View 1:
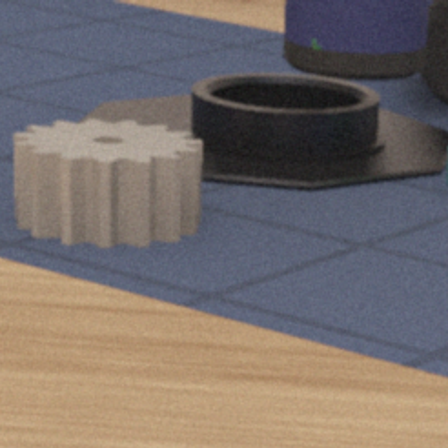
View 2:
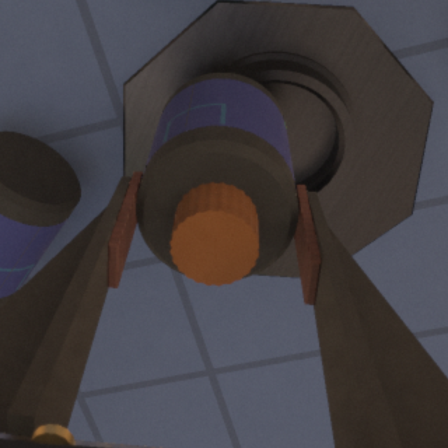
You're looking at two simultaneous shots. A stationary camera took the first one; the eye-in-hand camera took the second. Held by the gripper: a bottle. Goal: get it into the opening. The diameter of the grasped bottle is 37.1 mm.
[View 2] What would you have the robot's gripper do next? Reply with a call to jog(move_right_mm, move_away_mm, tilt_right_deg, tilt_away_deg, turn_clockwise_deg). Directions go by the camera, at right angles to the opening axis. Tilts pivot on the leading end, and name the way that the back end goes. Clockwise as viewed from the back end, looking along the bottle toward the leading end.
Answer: jog(15.6, 8.6, 0, 0, 0)
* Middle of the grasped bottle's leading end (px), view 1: (353, 68)
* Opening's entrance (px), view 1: (286, 92)
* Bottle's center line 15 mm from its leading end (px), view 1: (356, 10)
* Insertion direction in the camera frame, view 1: [-0.07, 0.92, 0.38]
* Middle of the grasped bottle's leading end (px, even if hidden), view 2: (222, 129)
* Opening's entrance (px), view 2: (274, 145)
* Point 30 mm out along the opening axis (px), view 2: (280, 193)
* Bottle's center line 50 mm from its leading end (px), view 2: (216, 219)
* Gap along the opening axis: 6.5 mm
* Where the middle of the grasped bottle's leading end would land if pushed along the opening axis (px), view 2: (222, 121)
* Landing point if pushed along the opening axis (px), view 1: (352, 92)
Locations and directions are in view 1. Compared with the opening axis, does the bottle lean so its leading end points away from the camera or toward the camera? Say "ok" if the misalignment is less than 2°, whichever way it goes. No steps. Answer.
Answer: ok
